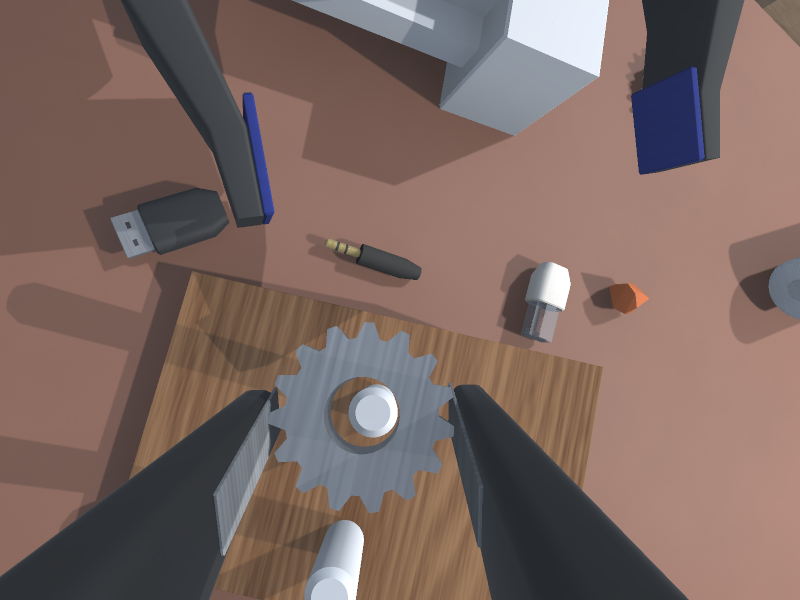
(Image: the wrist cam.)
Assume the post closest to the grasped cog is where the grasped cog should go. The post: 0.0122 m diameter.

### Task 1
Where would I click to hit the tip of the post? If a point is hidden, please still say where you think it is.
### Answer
(372, 412)
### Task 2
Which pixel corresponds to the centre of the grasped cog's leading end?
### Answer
(364, 411)
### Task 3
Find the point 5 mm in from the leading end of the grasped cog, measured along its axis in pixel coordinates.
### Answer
(363, 413)
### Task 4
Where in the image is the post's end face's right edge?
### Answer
(390, 412)
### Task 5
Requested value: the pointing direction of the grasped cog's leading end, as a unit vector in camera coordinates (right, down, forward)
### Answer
[-0.01, 0.15, 0.99]
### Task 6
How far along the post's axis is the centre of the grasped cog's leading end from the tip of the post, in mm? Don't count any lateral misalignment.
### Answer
Can't tell exactly when looking along the axis: about 17 to 30 mm. A side view would help.
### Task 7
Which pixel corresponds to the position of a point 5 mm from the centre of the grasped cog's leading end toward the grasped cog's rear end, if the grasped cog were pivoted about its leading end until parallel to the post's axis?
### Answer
(363, 413)
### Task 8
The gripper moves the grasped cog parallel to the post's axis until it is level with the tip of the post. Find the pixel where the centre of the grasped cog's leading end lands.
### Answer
(368, 405)
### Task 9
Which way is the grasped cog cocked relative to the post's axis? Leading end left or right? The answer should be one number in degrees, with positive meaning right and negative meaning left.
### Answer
1
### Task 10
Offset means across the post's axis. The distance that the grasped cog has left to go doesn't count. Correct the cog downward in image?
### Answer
Yes
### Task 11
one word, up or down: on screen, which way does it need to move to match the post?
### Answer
down
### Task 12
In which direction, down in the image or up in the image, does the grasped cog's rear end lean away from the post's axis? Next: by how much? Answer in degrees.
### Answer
0 degrees
